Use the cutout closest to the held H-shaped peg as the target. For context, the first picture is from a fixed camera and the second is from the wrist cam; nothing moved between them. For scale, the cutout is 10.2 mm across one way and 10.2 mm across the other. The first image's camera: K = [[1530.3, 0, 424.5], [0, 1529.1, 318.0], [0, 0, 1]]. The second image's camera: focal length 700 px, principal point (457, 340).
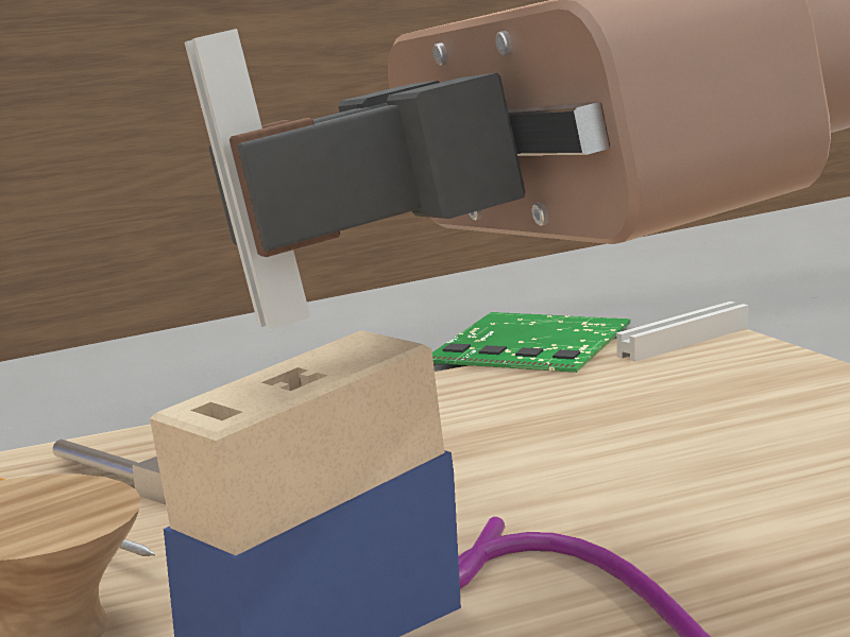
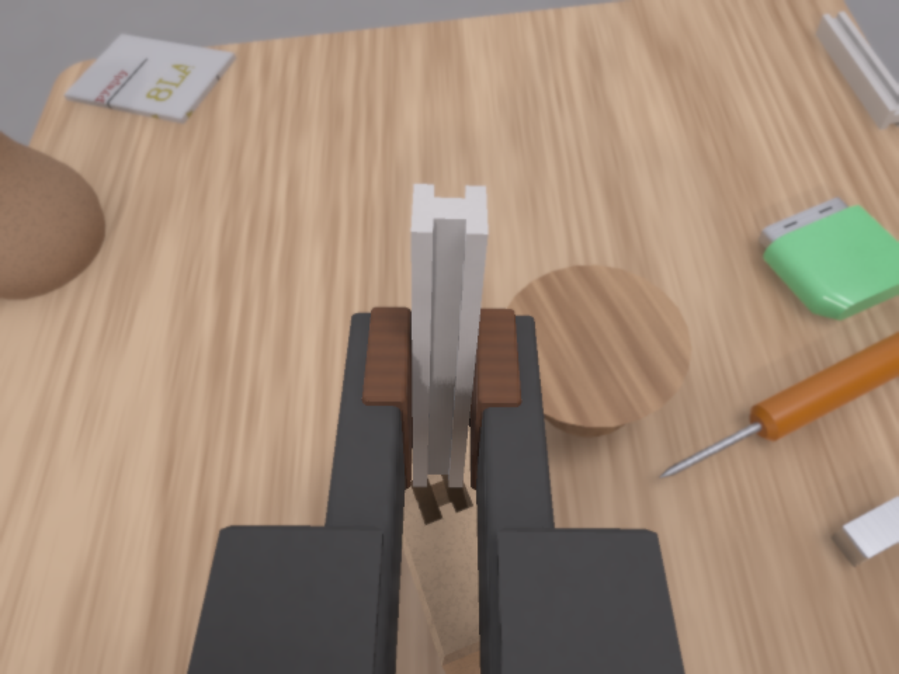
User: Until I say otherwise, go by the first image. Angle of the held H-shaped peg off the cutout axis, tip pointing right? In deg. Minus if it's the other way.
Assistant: 6
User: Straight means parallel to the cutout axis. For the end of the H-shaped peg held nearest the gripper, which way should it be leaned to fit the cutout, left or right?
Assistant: right
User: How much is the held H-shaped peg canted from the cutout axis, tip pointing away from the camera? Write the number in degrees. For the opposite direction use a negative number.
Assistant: -8
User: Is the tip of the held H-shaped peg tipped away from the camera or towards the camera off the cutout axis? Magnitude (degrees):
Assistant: 8 deg towards
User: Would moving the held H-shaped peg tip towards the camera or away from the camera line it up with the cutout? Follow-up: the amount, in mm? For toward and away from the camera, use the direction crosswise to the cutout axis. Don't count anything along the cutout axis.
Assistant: 1.2 mm towards
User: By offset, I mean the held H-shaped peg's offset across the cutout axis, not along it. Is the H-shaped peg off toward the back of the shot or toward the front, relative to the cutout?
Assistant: Toward the back
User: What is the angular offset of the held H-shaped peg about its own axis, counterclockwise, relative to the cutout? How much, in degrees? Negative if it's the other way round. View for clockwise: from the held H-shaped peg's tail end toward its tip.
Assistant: -20
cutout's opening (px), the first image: (294, 378)
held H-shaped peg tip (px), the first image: (284, 321)
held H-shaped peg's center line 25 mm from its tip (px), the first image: (254, 205)
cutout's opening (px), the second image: (441, 493)
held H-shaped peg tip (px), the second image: (438, 465)
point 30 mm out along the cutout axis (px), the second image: (415, 416)
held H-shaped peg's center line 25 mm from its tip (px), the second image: (441, 385)
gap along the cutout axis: 12.4 mm
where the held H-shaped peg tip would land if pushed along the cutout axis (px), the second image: (447, 493)
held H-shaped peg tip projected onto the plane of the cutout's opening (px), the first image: (293, 377)
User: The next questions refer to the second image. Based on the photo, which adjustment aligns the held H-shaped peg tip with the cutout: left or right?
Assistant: left
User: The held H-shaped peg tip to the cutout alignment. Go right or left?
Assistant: left
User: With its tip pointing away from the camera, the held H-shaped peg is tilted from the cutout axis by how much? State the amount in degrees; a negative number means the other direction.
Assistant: 0
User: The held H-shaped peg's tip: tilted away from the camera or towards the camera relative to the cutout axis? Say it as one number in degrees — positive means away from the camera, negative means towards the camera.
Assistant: 0
